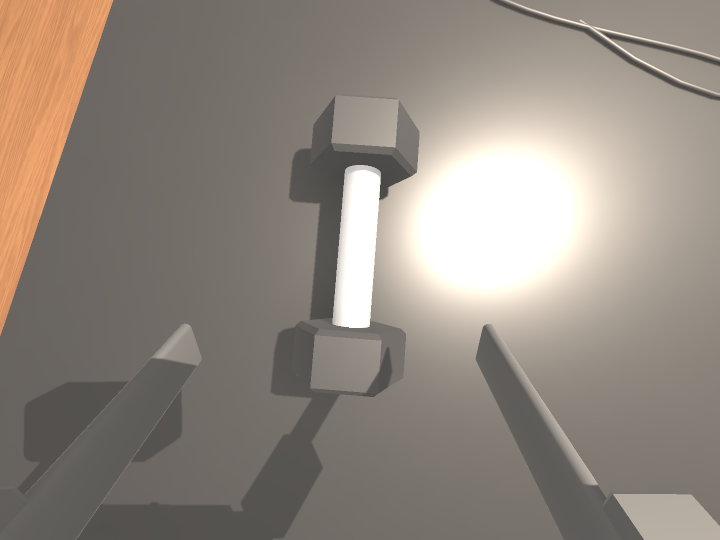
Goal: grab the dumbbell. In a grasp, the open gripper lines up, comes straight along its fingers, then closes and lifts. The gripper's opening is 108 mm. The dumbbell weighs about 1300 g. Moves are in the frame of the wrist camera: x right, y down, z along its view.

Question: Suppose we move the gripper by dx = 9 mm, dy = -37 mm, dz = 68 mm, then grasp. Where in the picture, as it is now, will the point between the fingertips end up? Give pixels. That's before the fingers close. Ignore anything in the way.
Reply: (359, 254)

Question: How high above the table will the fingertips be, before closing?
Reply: 38 mm

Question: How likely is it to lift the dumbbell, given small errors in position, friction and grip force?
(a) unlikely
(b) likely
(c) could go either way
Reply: a
